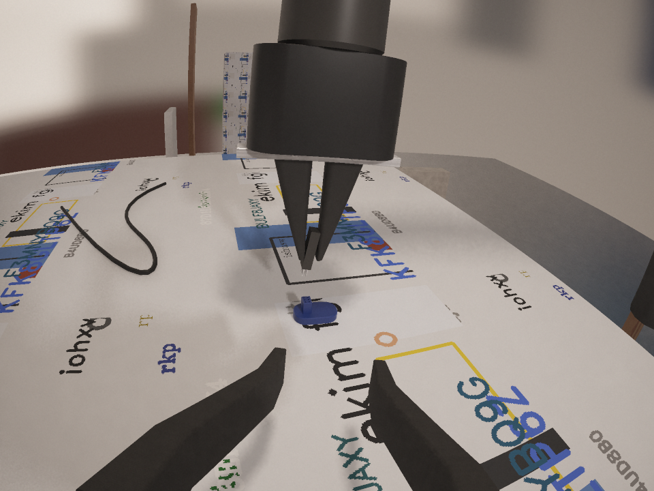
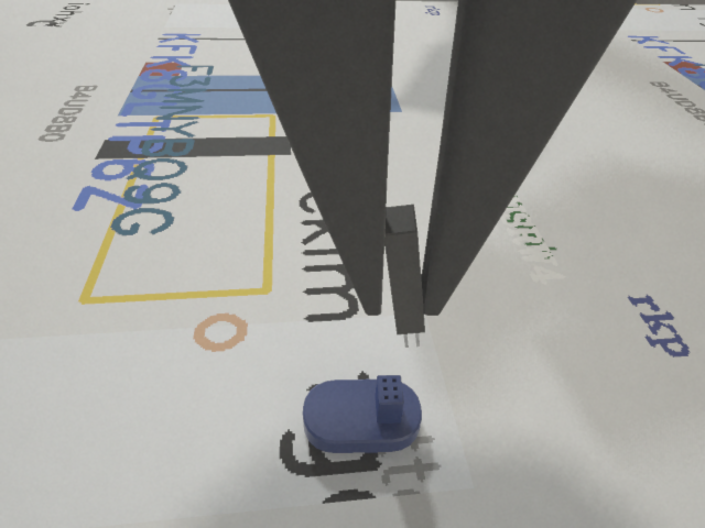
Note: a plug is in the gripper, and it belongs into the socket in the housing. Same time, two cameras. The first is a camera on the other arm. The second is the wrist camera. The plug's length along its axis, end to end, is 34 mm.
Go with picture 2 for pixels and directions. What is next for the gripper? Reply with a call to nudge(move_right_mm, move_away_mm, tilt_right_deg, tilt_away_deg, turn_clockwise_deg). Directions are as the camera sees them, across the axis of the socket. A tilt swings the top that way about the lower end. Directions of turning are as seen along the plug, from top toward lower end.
nudge(-3.2, -0.2, 10, 1, -2)
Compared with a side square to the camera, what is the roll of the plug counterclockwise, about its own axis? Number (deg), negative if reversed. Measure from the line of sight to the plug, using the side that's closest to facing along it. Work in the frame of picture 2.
-0.4
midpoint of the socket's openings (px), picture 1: (306, 299)
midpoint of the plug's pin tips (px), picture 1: (303, 274)
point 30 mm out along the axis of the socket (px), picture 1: (308, 262)
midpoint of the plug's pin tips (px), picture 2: (411, 337)
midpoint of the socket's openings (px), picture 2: (390, 388)
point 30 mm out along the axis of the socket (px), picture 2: (401, 308)
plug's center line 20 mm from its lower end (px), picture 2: (404, 272)
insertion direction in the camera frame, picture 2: [-0.04, 0.72, 0.69]
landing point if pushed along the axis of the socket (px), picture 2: (402, 389)
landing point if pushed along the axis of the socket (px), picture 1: (302, 299)
